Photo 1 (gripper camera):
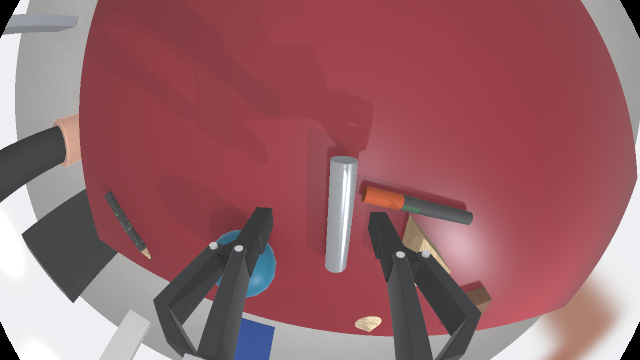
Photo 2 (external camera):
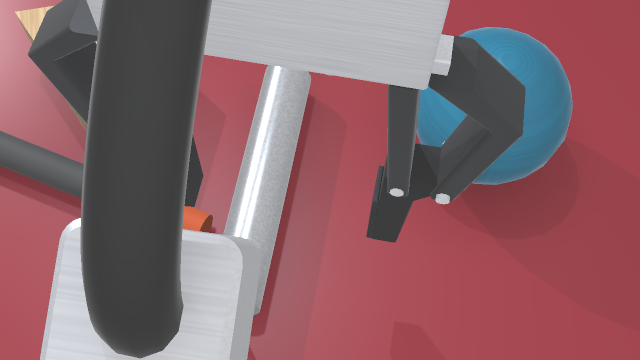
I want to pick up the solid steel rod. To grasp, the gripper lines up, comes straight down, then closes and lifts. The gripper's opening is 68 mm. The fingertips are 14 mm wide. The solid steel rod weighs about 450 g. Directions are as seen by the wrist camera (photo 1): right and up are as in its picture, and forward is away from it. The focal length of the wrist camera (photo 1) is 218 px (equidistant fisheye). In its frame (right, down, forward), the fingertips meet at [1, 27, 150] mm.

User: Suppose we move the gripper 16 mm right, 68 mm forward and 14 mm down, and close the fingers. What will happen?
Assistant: It's held firmly, and lifts cleanly.
